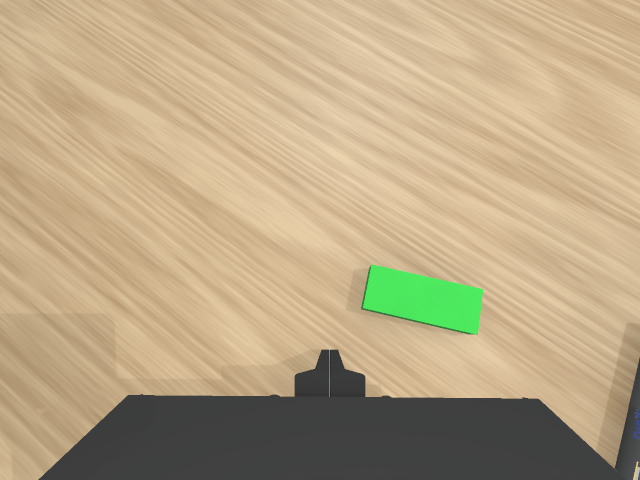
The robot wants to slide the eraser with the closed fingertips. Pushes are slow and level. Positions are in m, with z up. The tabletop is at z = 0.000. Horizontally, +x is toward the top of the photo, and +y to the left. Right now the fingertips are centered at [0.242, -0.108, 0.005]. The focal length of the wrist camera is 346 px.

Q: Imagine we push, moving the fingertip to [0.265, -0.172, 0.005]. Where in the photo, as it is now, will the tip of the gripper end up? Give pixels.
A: [461, 312]

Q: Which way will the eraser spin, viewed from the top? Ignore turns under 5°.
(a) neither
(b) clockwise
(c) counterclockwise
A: c

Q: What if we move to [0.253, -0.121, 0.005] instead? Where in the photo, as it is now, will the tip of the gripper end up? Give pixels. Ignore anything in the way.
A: [356, 338]

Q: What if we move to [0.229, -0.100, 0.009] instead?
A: [311, 395]

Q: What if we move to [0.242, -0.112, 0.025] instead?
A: [340, 366]

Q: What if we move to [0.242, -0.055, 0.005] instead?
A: [217, 361]

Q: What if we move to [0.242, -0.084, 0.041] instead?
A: [264, 371]

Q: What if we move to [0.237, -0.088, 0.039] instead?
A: [276, 385]
